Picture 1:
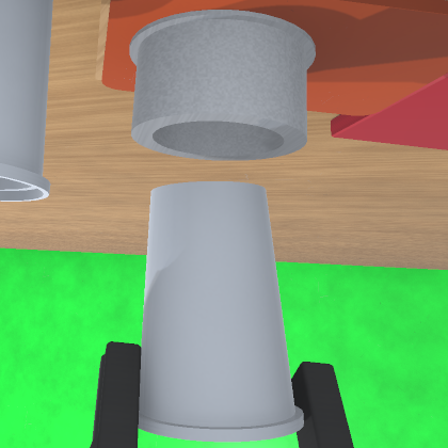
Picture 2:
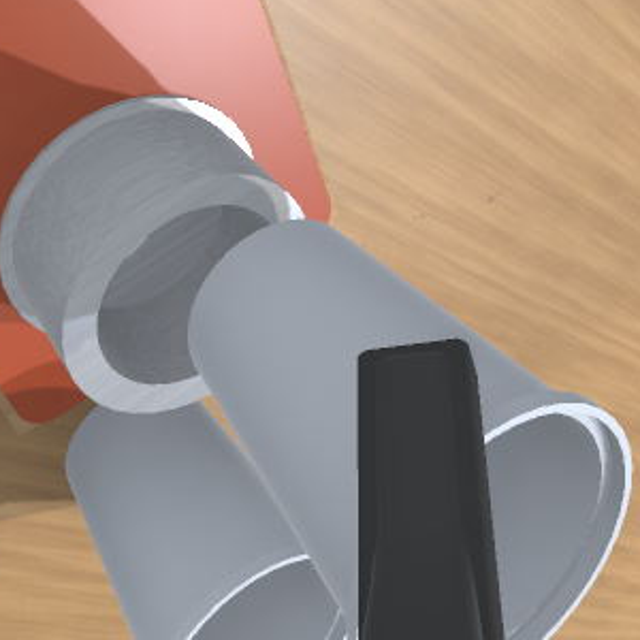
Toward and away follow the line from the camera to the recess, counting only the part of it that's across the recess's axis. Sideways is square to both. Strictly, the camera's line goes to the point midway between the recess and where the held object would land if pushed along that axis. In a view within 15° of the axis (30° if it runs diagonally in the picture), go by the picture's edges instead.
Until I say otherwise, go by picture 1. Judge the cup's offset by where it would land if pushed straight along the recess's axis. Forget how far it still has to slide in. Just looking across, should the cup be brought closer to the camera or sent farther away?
closer
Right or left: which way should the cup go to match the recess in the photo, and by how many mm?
Right, 1.7 mm
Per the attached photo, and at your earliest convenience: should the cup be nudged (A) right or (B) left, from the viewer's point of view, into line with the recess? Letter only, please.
A
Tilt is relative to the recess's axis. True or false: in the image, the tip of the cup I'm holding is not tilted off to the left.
False
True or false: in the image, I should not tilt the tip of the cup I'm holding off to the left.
True
